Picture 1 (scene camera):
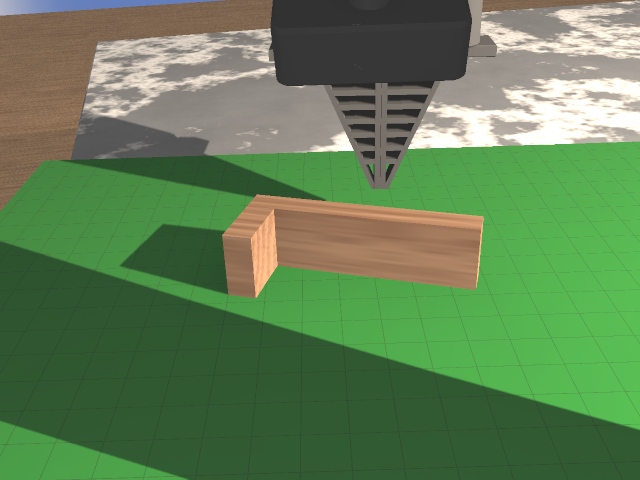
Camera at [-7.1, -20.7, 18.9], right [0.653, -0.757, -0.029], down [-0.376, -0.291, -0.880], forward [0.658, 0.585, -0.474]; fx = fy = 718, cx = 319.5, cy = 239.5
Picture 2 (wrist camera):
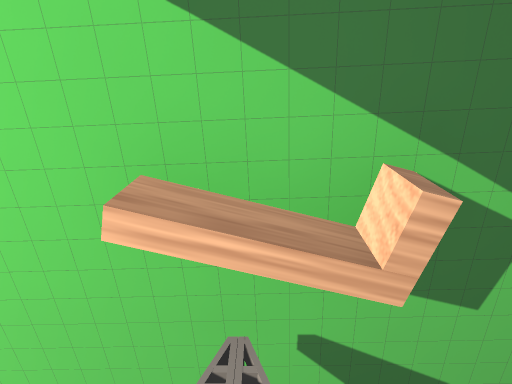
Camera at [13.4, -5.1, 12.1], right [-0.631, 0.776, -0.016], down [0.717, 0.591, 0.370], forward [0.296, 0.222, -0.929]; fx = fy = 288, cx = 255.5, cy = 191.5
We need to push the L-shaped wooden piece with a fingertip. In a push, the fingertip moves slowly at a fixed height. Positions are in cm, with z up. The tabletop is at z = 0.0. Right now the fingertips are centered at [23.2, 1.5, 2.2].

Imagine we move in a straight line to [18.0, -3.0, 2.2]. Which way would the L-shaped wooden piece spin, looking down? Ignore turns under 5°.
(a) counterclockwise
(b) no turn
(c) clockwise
c

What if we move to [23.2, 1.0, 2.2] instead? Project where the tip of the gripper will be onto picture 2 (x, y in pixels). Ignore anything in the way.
[229, 339]

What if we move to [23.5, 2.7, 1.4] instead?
[253, 346]

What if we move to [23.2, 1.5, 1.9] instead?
[238, 339]
